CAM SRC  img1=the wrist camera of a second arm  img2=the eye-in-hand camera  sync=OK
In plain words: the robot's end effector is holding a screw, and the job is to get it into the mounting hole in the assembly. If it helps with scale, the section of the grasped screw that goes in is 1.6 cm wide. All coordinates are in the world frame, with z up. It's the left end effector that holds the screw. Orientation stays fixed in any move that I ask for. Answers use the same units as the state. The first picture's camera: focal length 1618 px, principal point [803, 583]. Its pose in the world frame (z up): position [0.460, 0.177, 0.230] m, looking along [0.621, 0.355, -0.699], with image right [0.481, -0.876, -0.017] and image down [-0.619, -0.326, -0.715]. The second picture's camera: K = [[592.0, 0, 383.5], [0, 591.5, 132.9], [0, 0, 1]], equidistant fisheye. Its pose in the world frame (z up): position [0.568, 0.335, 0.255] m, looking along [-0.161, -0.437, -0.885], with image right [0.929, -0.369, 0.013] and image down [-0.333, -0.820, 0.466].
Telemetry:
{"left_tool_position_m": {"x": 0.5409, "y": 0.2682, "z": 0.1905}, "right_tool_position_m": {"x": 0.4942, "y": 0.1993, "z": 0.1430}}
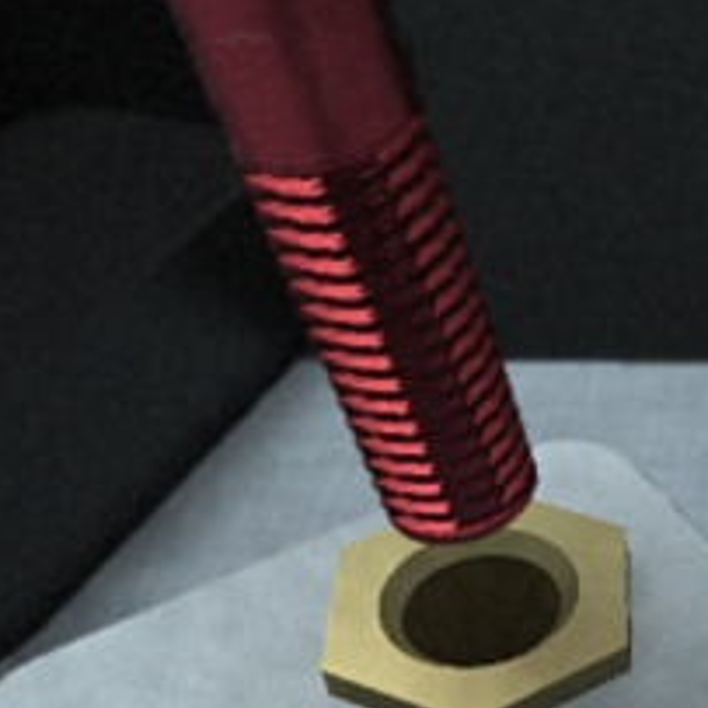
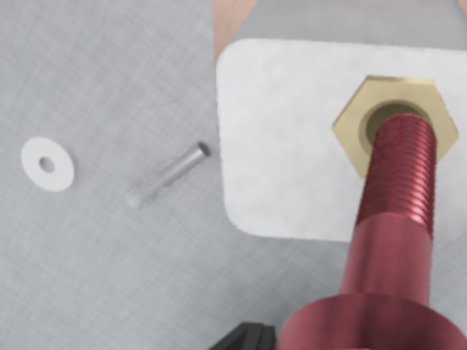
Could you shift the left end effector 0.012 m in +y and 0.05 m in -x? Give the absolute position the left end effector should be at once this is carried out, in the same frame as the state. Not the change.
{"x": 0.4909, "y": 0.2802, "z": 0.1905}
